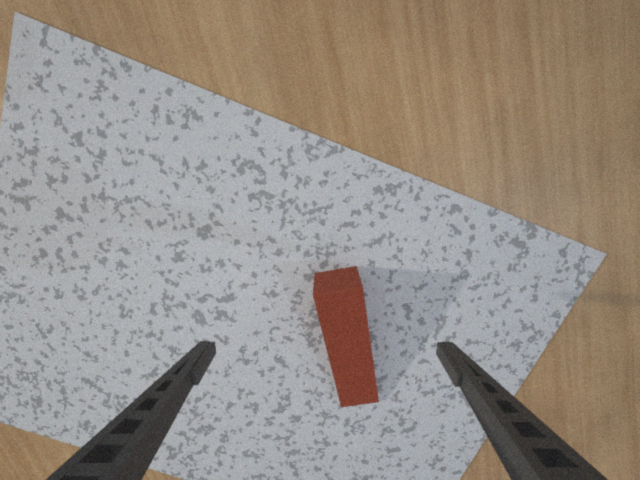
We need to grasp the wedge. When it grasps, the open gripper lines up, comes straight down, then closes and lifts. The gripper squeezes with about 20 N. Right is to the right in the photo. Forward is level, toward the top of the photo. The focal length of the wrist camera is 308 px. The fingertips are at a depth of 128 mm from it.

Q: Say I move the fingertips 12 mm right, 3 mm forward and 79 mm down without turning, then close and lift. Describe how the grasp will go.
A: It slips out as the fingers close.
